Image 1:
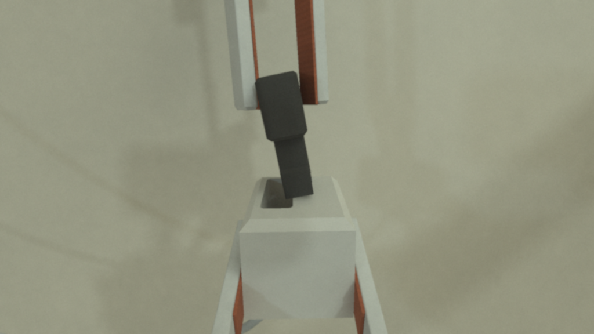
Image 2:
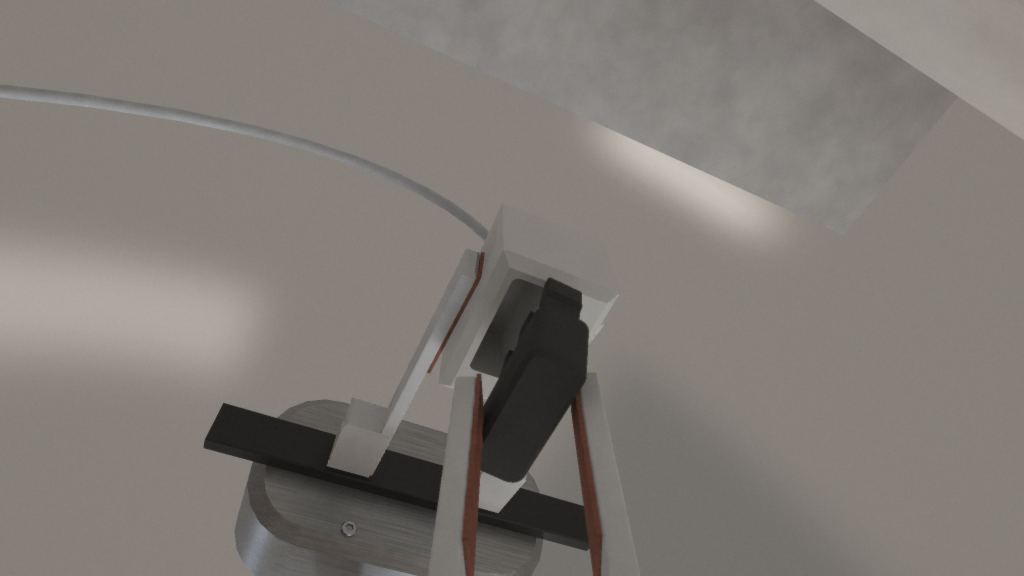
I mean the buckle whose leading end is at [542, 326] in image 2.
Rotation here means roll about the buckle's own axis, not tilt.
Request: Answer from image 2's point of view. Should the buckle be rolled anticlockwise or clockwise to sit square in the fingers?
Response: anticlockwise
